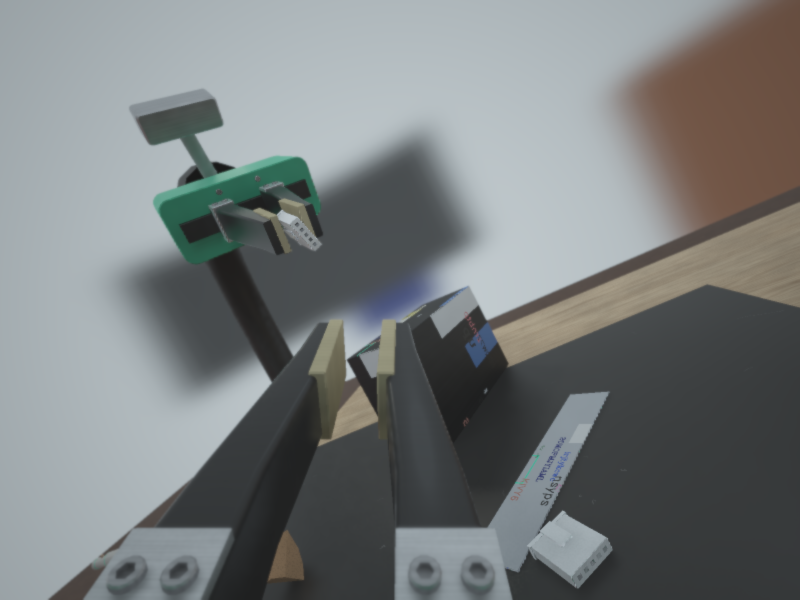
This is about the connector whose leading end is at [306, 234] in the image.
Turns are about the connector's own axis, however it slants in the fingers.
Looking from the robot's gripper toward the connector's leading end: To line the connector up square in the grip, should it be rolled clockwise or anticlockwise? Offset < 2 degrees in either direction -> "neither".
anticlockwise
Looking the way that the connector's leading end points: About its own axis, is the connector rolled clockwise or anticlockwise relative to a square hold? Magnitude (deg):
clockwise, 22 degrees
